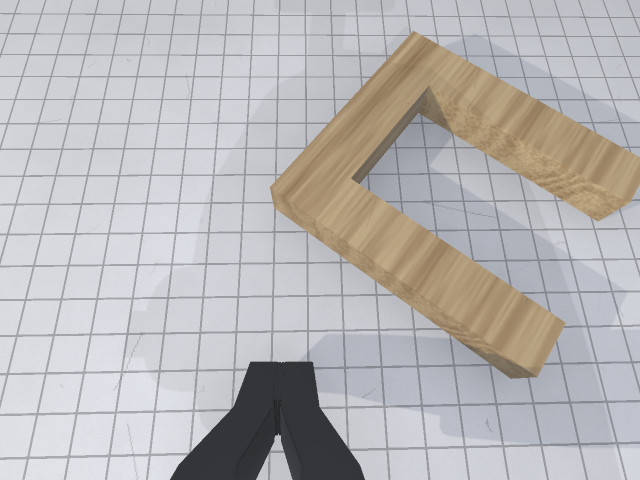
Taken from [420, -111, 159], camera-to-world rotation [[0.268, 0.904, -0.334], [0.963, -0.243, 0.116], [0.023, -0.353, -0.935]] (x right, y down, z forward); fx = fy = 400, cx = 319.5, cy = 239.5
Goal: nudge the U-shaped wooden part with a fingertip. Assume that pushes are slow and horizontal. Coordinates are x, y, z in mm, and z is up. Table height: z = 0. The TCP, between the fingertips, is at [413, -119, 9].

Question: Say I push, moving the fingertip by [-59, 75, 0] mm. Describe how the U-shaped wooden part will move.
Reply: It slides along with almost no turn.

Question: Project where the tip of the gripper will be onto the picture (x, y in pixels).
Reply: [420, 187]

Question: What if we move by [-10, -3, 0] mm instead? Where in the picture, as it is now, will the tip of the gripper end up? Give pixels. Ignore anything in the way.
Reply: [268, 353]

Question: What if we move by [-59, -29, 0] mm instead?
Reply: [176, 246]
